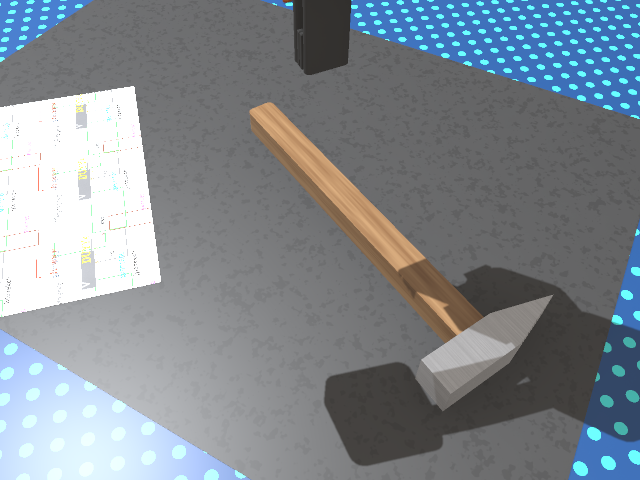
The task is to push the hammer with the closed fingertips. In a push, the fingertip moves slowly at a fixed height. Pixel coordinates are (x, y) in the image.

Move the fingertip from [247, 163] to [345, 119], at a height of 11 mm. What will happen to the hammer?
It slides, and turns clockwise by about 20° (seen from above).
